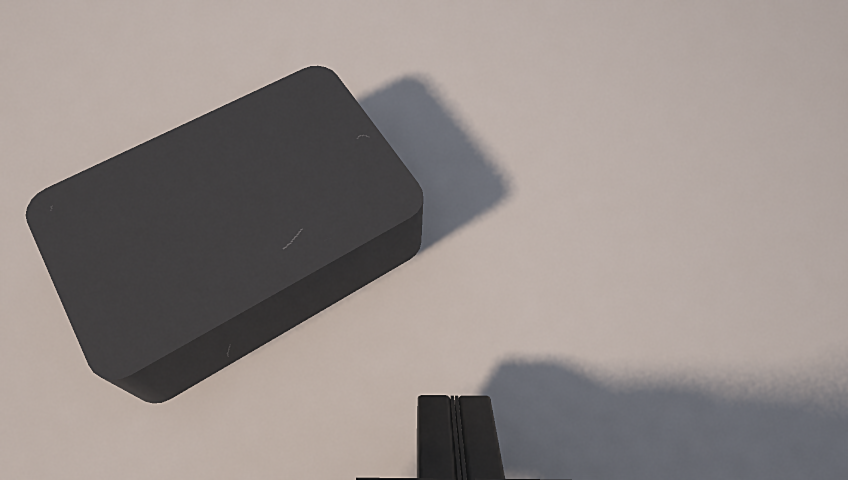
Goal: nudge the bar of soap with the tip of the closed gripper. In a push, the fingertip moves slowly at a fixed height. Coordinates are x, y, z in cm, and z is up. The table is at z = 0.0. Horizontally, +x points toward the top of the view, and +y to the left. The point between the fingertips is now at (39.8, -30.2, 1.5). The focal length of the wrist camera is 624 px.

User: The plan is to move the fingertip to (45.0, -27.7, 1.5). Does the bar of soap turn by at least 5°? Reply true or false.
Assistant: true

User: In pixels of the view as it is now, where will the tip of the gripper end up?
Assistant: (353, 218)

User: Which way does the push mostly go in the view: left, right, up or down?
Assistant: up

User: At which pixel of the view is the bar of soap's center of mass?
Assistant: (240, 226)

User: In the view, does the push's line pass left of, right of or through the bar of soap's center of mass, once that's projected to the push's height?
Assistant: Right of it

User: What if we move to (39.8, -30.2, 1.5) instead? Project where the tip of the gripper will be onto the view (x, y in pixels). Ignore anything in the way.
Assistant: (453, 422)
